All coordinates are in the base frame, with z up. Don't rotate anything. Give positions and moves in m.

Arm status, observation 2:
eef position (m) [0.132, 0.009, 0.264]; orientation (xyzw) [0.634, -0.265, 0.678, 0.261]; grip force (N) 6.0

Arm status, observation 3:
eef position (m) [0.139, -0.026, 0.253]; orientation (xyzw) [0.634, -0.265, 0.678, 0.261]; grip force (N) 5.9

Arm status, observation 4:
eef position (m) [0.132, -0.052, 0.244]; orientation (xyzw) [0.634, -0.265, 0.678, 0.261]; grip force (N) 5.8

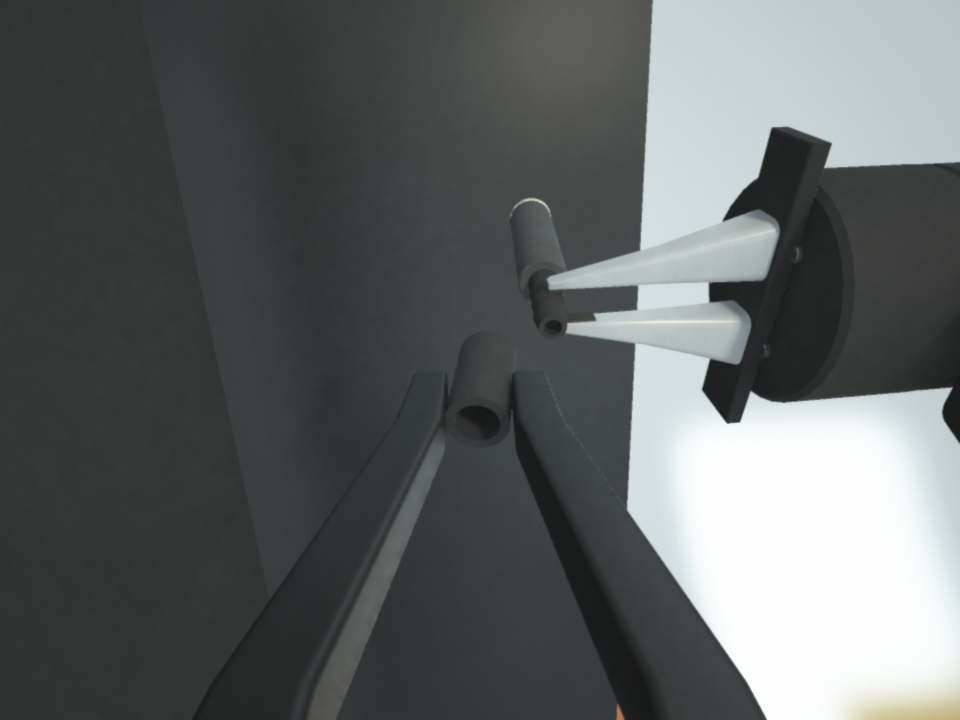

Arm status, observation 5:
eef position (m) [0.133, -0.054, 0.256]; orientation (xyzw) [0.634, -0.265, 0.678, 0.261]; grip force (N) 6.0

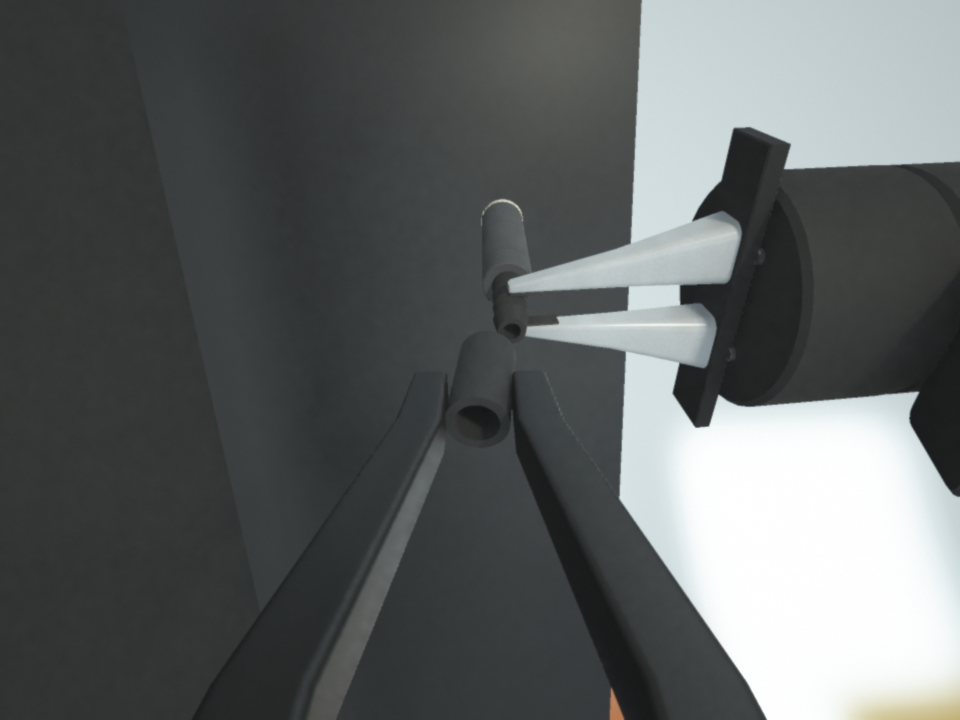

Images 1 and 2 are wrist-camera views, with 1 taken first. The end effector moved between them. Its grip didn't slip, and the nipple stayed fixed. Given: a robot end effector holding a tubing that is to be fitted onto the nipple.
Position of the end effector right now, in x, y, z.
[0.133, -0.054, 0.256]
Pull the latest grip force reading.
6.0 N
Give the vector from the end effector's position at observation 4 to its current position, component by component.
[0.001, -0.002, 0.012]
